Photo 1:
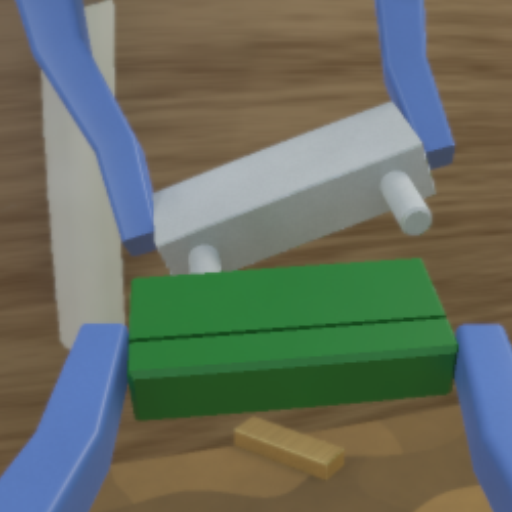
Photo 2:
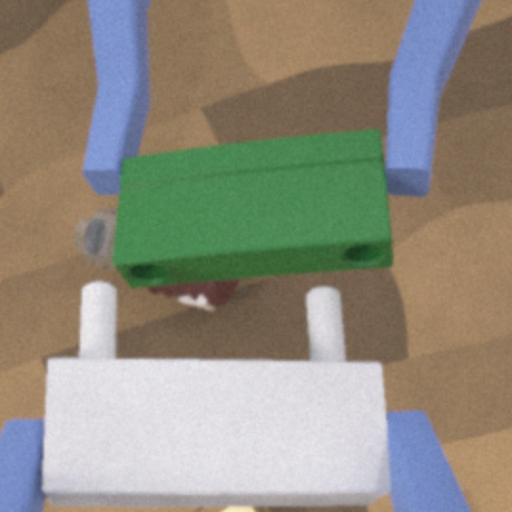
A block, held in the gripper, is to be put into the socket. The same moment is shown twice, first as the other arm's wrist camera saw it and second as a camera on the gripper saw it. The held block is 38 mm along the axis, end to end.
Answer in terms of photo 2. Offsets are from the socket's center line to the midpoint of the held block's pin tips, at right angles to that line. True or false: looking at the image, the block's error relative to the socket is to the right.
False
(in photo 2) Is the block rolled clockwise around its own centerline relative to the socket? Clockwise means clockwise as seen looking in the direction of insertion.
yes
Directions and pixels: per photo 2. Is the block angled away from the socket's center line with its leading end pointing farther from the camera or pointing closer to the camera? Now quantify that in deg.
1 degree closer
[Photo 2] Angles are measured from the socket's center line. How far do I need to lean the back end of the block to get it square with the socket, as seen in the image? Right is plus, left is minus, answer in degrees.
-3°
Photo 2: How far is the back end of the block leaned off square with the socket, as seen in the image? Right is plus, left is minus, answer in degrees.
3°
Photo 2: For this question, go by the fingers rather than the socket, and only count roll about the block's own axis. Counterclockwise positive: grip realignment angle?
+6°
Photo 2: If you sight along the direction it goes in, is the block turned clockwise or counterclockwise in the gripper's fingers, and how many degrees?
Clockwise, 6 degrees
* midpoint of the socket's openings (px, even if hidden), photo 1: [278, 291]
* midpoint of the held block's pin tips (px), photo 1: [313, 262]
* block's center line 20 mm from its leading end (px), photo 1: [294, 209]
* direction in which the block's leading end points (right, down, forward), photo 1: [0.15, 0.58, -0.80]
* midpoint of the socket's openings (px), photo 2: [252, 264]
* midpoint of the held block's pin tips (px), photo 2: [212, 289]
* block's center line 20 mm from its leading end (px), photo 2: [215, 395]
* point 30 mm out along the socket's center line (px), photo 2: [251, 422]
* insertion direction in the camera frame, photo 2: [0.04, -0.95, 0.31]
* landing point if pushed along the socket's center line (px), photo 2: [213, 263]
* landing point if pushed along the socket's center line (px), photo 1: [318, 279]
